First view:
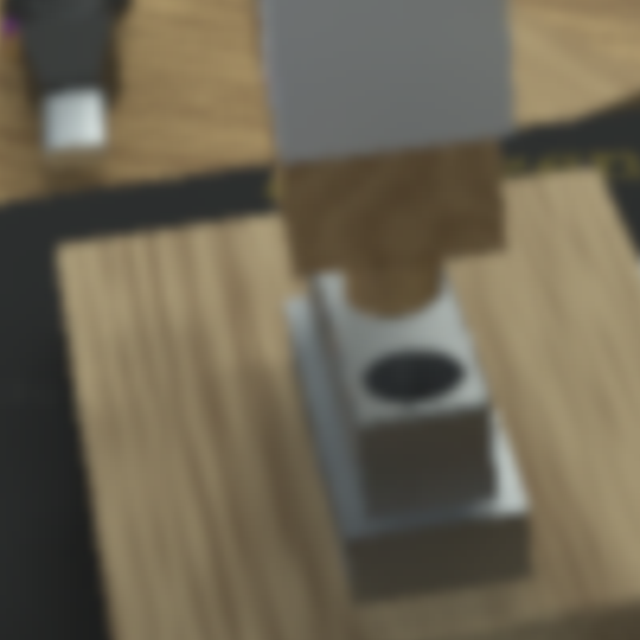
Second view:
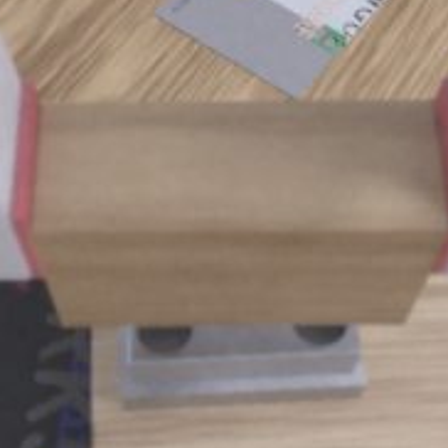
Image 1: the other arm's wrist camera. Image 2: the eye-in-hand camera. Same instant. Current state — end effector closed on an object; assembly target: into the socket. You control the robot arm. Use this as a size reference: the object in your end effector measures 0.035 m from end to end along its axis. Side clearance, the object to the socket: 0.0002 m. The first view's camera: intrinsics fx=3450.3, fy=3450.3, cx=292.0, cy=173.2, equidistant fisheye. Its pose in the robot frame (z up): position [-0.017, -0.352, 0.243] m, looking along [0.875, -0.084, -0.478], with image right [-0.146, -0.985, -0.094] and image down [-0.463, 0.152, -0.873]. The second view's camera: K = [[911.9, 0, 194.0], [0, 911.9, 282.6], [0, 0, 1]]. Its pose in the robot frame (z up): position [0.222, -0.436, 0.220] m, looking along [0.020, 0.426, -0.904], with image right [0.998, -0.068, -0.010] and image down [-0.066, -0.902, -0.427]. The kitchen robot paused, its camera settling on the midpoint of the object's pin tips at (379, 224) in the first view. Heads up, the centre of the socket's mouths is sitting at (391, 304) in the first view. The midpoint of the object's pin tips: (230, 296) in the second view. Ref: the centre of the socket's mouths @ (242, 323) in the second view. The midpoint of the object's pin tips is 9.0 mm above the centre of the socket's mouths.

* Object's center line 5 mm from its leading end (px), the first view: (374, 171)
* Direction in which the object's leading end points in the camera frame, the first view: [0.09, 0.87, 0.48]
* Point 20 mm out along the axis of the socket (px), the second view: (247, 264)
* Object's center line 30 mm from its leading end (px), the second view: (237, 186)
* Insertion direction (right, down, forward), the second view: [0.01, 0.43, 0.90]
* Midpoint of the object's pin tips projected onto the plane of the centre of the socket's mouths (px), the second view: (228, 320)
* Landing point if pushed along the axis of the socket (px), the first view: (388, 317)
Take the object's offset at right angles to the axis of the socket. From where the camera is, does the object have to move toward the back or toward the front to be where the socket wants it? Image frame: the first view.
back
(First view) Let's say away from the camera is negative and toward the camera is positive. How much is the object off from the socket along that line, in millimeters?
+2.1 mm
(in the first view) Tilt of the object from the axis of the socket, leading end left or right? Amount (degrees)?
0 degrees
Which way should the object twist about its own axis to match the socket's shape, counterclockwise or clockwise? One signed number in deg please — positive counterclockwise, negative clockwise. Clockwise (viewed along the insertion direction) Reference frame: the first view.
3
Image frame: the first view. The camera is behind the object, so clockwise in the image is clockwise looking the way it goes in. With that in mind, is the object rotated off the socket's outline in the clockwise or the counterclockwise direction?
It's rotated off in the clockwise direction.
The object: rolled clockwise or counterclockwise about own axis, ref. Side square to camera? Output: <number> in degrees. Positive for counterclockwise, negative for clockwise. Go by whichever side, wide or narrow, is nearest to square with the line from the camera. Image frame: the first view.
3
